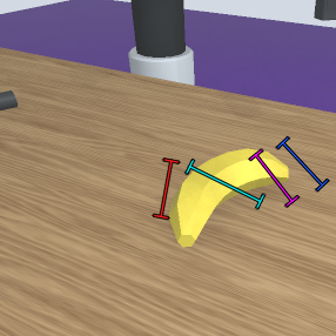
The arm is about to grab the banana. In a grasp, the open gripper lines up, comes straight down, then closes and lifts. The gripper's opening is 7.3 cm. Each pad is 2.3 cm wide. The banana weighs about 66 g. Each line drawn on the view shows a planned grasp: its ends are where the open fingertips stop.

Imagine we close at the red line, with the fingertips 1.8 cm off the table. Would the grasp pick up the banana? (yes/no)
no
